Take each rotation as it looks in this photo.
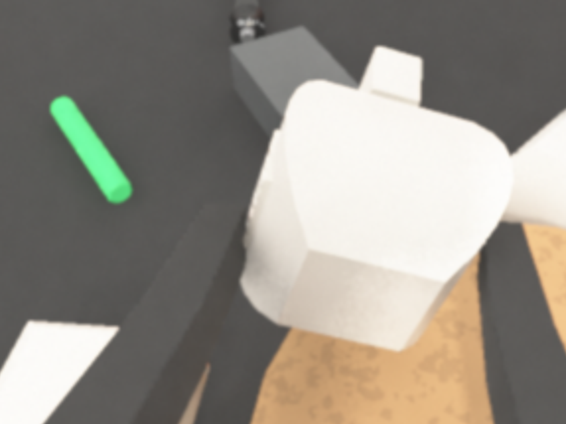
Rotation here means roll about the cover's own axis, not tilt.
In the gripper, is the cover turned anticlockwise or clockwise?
Clockwise
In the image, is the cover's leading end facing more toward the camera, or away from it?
Away
